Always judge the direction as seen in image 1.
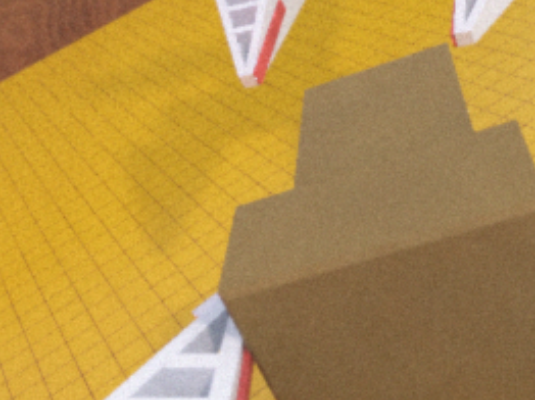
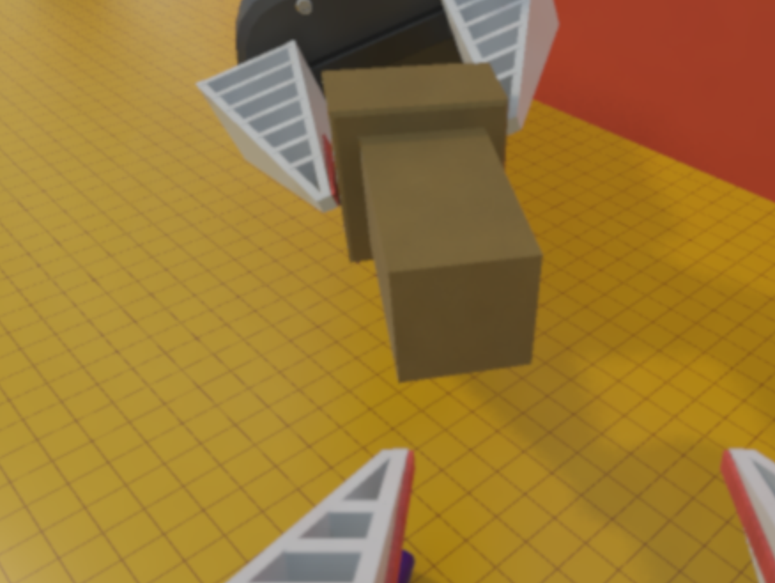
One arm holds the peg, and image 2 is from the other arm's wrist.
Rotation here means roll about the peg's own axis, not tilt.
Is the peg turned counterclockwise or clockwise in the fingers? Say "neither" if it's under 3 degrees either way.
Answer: Counterclockwise
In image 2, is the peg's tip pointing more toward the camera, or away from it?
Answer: Toward
